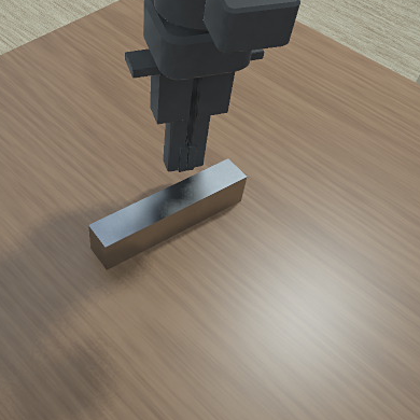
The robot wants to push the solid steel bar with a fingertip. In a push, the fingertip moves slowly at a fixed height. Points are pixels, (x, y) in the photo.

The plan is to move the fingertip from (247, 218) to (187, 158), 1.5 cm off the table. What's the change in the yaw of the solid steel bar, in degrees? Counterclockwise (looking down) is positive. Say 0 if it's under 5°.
45
